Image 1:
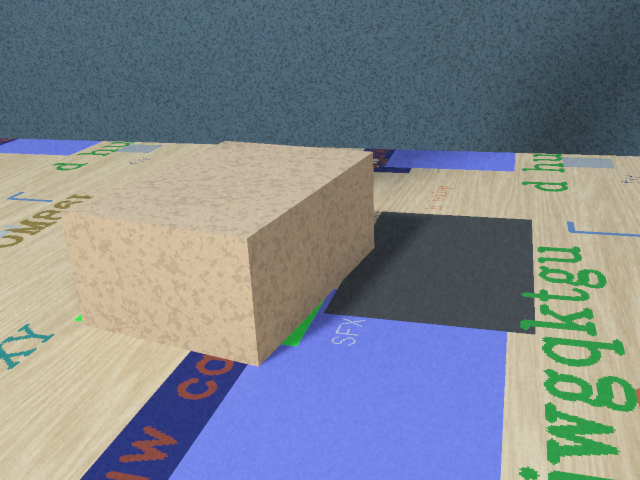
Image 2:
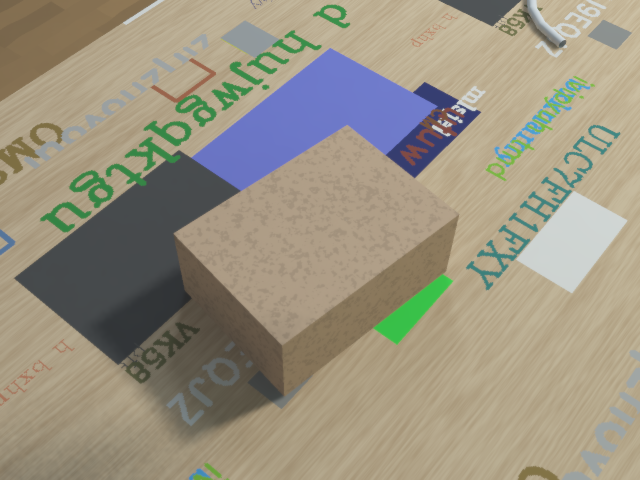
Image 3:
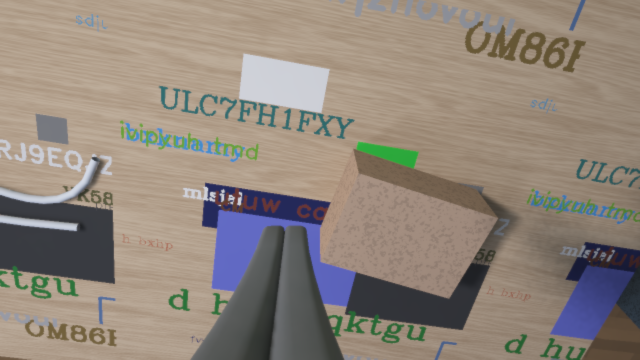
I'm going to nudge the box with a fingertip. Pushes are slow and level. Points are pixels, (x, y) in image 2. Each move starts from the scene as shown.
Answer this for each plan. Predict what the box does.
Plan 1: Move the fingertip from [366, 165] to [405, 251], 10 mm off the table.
It slides, and turns clockwise by about 15° (seen from above).
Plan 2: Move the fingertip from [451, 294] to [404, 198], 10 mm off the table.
It slides, and turns counterclockwise by about 35° (seen from above).
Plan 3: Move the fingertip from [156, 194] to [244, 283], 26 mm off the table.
It slides, and turns counterclockwise by about 25° (seen from above).
